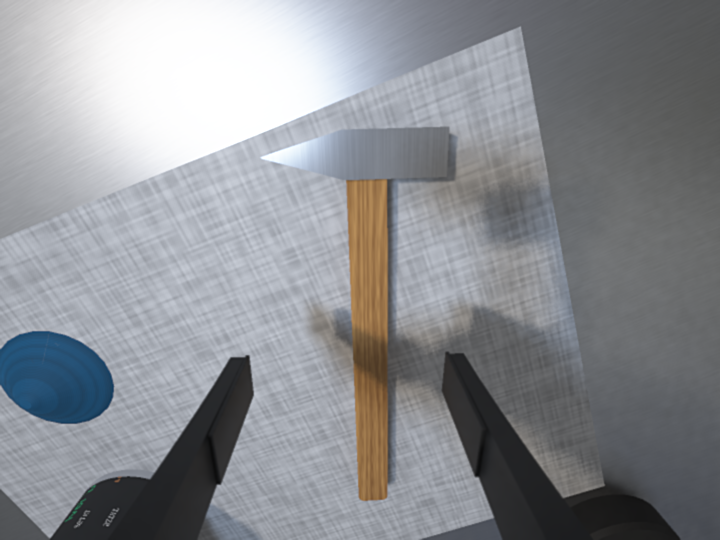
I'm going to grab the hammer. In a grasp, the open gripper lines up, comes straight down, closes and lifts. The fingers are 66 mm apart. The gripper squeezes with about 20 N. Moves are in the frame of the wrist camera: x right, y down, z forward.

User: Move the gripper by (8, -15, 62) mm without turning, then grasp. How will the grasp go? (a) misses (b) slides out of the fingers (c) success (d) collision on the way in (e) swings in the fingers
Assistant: c
